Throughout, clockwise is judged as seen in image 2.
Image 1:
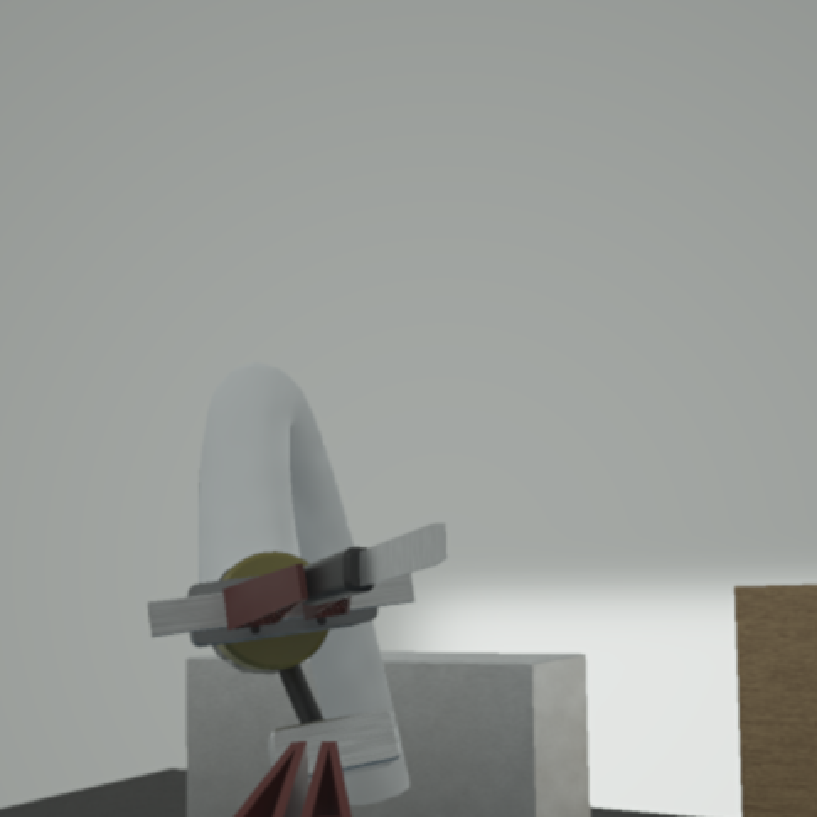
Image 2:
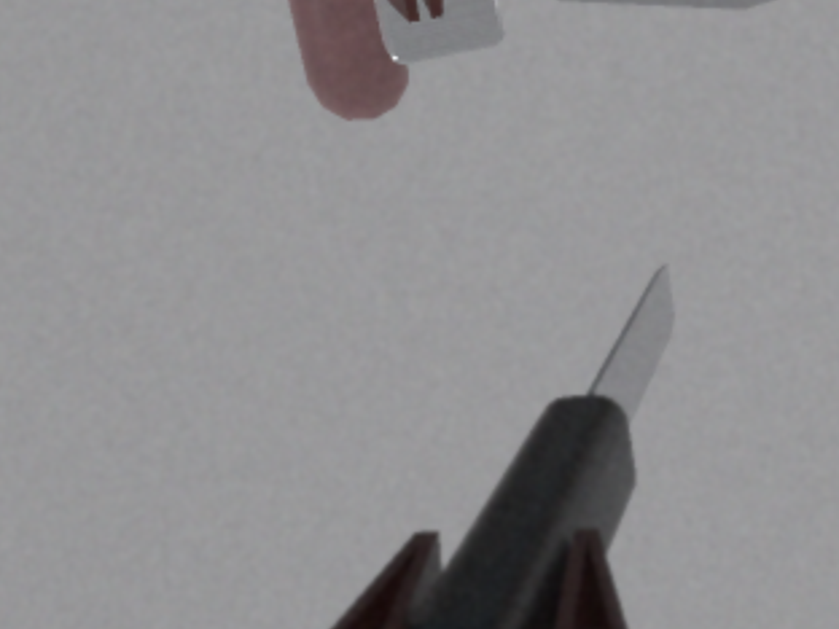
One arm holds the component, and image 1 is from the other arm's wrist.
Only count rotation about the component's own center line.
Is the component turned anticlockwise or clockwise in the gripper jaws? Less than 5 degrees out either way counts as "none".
Anticlockwise
